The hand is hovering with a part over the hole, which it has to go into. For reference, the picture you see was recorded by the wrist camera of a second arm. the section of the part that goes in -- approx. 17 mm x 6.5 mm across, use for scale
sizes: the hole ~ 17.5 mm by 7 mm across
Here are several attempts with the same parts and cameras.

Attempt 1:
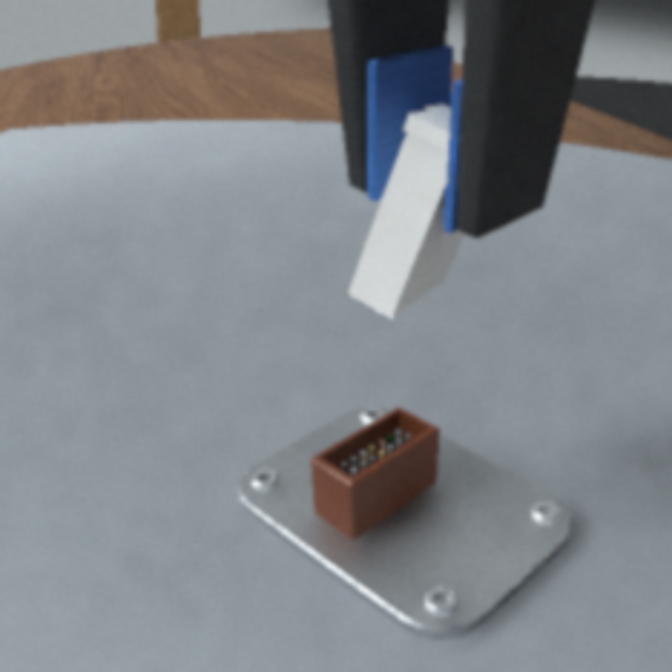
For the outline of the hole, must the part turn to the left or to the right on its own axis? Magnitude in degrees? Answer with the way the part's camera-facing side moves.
16° left
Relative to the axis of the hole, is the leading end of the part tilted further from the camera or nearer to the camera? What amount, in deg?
4° further
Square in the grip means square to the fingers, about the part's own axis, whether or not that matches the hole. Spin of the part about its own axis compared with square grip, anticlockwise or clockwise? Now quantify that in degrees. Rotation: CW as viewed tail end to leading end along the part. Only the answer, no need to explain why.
16° anticlockwise
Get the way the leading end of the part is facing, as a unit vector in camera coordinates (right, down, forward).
[-0.34, 0.70, 0.63]

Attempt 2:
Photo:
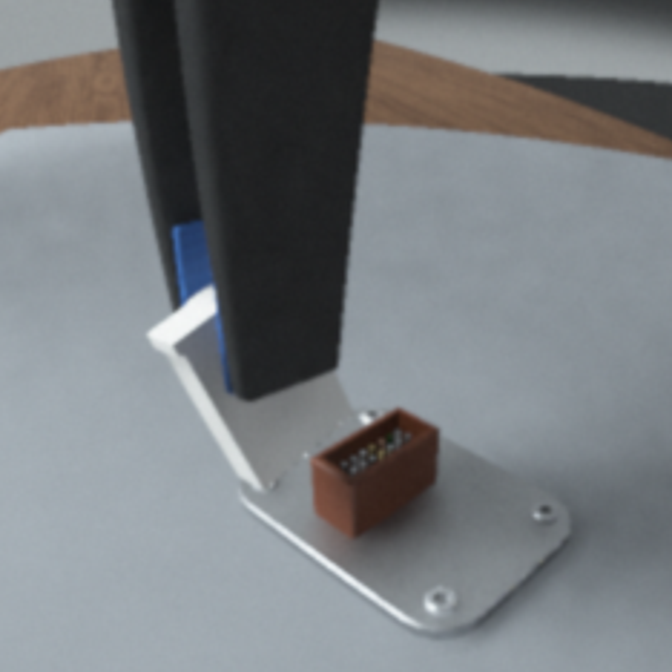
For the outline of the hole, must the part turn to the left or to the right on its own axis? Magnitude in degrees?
3° right
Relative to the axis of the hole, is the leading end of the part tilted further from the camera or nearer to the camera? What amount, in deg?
1° further
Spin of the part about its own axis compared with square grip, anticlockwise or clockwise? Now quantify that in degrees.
8° anticlockwise
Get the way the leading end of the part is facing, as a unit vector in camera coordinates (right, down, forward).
[0.29, 0.70, 0.65]

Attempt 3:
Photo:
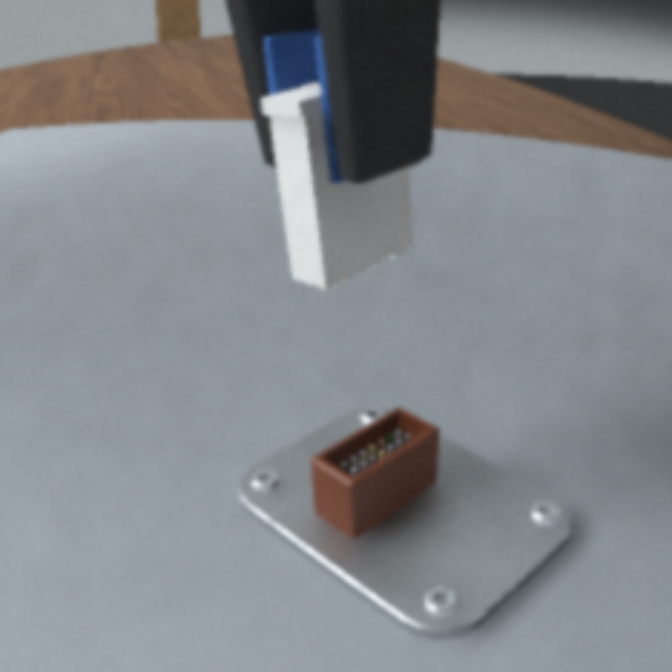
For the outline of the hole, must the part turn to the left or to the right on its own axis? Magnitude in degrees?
0°
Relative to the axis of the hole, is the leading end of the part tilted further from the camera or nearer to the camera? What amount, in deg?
0°
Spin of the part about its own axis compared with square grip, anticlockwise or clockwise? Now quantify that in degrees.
0°
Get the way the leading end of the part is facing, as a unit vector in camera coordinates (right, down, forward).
[0.05, 0.77, 0.63]

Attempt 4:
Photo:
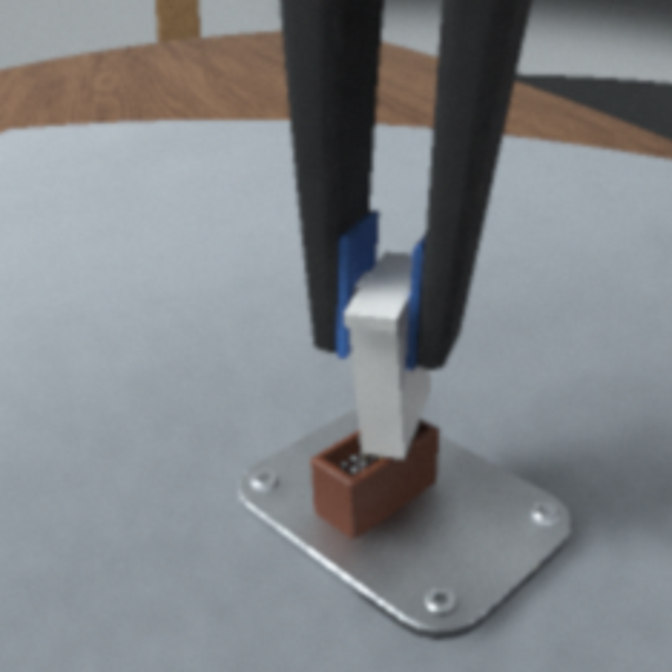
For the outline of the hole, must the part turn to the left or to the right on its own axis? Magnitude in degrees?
28° left
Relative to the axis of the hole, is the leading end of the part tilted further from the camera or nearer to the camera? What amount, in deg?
4° further
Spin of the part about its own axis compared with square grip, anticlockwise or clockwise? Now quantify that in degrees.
0°
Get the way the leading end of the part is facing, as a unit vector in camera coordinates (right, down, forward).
[0.02, 0.73, 0.69]
